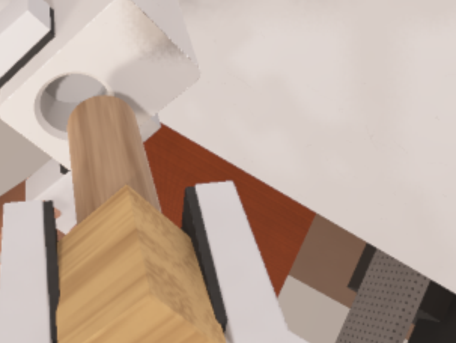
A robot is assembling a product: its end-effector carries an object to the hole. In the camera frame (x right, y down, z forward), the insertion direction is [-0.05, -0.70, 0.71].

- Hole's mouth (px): (75, 107)
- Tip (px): (102, 127)
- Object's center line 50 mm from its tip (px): (126, 256)
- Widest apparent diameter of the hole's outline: 71 px
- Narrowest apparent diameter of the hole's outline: 59 px
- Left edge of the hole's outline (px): (40, 111)
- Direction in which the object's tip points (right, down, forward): [-0.07, -0.61, 0.79]
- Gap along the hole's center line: 8 mm
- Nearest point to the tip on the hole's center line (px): (76, 126)
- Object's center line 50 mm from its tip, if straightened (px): (120, 280)
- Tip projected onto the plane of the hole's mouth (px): (99, 108)
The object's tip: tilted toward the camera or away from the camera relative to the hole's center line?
Away
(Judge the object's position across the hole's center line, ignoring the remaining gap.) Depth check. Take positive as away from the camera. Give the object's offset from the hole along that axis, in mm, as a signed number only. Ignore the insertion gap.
+1
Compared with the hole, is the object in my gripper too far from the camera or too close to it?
It's too far from the camera.
